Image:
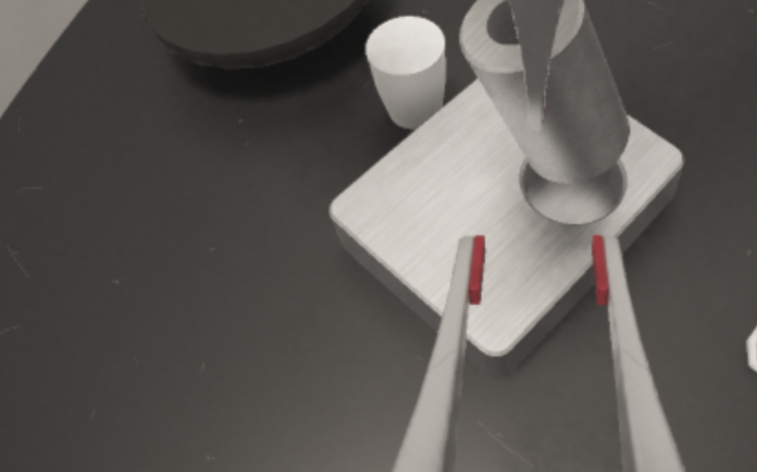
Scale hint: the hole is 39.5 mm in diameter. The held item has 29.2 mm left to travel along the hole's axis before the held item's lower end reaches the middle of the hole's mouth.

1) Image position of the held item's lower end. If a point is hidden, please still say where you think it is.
(576, 136)
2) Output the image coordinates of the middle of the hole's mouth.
(573, 178)
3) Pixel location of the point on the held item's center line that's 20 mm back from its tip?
(560, 103)
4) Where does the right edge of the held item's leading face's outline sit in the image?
(629, 131)
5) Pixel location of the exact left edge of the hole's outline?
(523, 172)
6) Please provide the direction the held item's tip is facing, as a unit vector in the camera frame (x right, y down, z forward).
[0.30, 0.52, 0.80]
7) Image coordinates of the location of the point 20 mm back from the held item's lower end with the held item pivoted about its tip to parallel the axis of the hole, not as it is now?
(580, 101)
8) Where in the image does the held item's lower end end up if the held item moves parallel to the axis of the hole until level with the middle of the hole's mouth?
(572, 180)
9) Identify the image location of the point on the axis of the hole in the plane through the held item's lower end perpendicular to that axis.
(578, 133)
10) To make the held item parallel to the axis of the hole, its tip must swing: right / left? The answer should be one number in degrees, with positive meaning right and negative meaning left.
-19
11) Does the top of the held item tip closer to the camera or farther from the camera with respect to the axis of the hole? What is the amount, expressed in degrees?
3° closer
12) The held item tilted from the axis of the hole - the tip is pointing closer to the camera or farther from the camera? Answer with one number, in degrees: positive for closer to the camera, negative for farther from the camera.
-3
